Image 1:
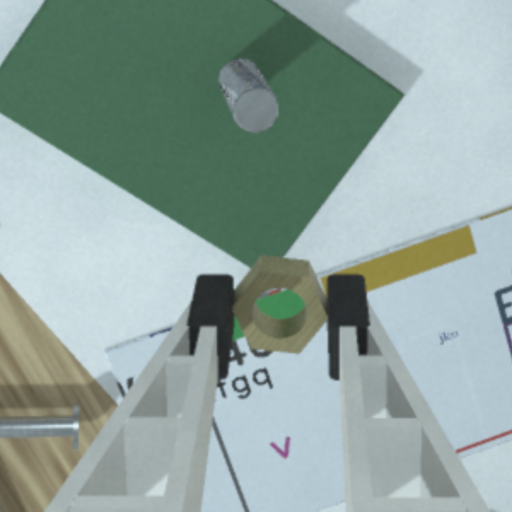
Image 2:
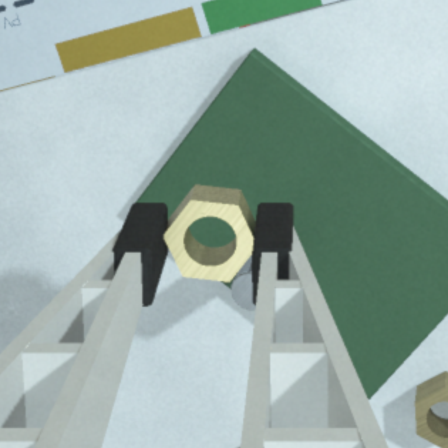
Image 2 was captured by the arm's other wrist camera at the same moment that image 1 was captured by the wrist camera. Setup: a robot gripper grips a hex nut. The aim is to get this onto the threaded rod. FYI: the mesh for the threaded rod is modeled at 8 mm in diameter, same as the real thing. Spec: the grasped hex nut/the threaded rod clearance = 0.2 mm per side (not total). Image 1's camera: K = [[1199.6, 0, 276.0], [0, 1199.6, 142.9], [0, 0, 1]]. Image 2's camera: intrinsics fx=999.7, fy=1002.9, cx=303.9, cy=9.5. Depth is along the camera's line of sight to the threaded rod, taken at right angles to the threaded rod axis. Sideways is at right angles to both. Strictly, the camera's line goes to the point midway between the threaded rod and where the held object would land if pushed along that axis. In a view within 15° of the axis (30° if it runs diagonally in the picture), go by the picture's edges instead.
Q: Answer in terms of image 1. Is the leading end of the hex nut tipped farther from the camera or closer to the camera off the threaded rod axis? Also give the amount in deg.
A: Farther, 4 deg

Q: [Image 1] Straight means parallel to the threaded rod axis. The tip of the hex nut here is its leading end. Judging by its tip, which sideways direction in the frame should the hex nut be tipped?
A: Left

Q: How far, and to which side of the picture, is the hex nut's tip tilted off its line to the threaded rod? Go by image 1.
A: 10° to the right

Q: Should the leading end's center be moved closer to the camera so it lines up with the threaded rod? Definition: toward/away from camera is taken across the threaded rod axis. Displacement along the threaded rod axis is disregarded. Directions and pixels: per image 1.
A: Yes

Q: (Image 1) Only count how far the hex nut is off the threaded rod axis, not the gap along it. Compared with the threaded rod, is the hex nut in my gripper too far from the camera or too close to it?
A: It's too far from the camera.
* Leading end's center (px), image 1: (280, 294)
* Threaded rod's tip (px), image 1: (256, 110)
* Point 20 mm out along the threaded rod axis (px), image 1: (274, 145)
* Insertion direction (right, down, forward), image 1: [-0.16, -0.30, 0.94]
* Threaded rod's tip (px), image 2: (250, 292)
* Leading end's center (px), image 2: (214, 223)
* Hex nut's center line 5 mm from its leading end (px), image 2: (211, 236)
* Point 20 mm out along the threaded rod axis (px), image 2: (222, 347)
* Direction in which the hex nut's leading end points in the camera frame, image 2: [0.00, -0.20, 0.98]
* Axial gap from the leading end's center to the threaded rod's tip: 22.9 mm
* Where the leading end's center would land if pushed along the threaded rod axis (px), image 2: (247, 173)
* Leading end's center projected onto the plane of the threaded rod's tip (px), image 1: (259, 240)
